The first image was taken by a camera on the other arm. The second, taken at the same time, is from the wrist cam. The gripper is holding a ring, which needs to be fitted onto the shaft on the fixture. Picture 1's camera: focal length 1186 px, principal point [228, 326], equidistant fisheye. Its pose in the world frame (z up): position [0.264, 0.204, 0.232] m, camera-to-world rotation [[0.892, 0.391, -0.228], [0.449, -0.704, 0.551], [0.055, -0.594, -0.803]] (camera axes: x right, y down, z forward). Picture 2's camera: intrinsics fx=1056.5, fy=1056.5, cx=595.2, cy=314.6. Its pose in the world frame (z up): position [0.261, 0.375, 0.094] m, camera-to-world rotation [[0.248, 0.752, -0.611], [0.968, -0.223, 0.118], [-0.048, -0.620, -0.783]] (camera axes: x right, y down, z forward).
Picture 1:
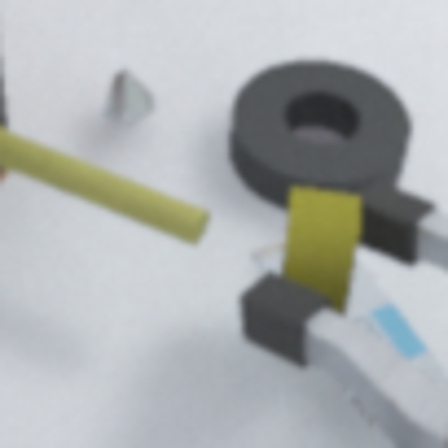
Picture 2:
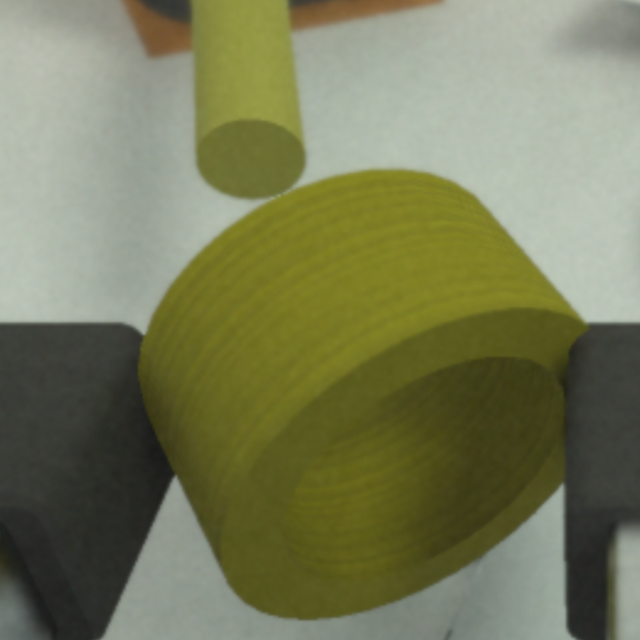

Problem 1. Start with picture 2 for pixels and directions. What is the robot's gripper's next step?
Swing the ring's rear end 19 degrees left and 4 degrees farther from the camera, pivoting on its leading end. Move the ring 5 mm left. Then guide it straight on.
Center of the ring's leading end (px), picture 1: [283, 250]
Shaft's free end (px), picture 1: [201, 228]
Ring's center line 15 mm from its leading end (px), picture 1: [351, 259]
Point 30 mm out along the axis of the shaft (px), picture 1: [325, 280]
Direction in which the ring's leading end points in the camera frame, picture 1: [-0.99, -0.13, 0.03]
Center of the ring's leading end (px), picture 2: [336, 327]
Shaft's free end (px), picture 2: [251, 161]
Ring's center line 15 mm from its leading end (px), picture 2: [432, 472]
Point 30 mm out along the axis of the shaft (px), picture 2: [274, 467]
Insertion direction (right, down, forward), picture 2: [-0.25, -0.75, 0.61]
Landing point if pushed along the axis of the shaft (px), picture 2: [315, 165]
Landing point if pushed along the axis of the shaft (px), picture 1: [211, 220]
